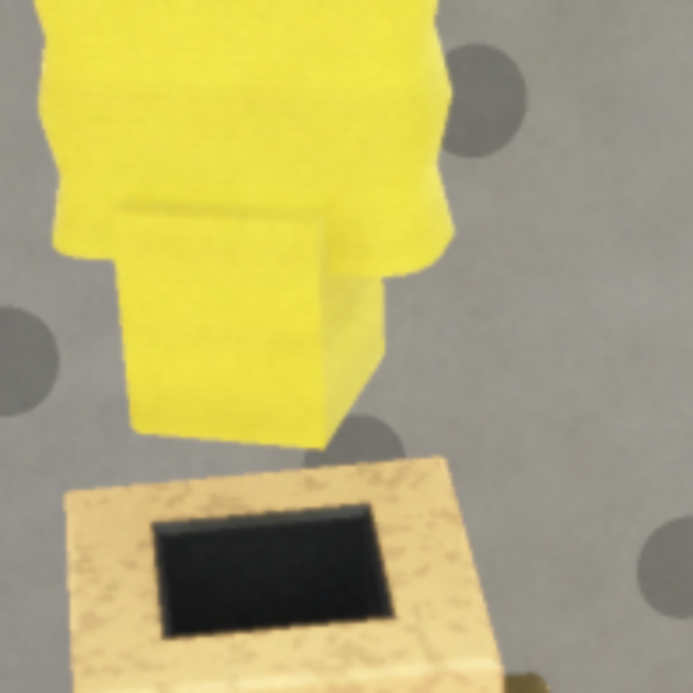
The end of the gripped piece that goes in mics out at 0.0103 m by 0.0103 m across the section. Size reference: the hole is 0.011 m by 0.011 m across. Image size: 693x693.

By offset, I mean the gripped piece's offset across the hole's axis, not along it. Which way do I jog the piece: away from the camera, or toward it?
toward
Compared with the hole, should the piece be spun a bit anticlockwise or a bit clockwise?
anticlockwise
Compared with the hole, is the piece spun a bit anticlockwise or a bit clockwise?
clockwise
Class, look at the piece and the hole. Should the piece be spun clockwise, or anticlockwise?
anticlockwise
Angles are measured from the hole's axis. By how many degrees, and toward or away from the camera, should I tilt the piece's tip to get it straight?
2 degrees, away from the camera.
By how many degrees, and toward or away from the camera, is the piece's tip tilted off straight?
2 degrees, toward the camera.
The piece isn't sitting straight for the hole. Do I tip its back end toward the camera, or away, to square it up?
Toward
